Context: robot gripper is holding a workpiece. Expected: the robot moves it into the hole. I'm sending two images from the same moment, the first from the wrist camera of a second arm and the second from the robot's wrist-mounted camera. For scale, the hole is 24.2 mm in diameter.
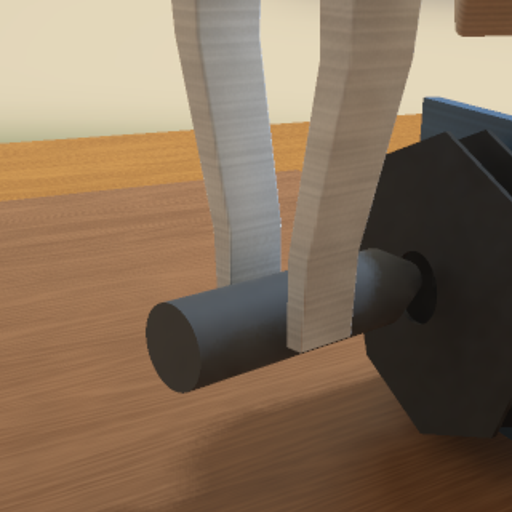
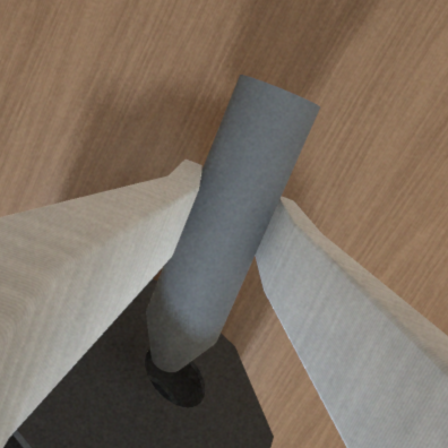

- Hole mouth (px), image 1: x=415, y=287
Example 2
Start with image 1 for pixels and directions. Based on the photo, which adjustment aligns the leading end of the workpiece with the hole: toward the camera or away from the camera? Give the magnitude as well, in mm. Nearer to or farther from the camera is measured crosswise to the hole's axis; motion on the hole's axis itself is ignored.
Away, 9.7 mm
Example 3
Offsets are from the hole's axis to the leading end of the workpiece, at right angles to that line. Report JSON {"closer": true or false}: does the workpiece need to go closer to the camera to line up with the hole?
{"closer": false}
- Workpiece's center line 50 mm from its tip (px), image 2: x=226, y=218
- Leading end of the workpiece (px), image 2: x=167, y=359
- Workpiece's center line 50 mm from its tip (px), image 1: x=289, y=313
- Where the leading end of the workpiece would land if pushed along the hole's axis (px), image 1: x=430, y=274
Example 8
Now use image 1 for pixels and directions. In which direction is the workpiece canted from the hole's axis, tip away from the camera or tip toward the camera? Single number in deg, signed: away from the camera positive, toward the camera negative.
12
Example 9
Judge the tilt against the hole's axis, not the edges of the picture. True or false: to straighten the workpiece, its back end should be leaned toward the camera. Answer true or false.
false
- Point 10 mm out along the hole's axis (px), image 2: x=192, y=352
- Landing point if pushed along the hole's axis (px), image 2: x=153, y=377
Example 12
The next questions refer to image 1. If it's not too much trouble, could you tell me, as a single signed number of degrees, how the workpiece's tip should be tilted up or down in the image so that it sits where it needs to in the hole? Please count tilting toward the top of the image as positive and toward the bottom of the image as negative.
-6°
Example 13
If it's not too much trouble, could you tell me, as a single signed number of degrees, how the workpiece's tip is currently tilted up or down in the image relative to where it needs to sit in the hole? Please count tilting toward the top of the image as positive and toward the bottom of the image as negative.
+6°
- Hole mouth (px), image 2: x=175, y=373
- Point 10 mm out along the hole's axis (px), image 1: x=389, y=291
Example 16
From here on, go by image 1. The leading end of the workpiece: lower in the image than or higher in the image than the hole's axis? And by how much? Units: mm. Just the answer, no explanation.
Higher, 3.5 mm
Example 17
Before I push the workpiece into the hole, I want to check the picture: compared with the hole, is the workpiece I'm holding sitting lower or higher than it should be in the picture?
higher
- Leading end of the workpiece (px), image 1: x=409, y=277
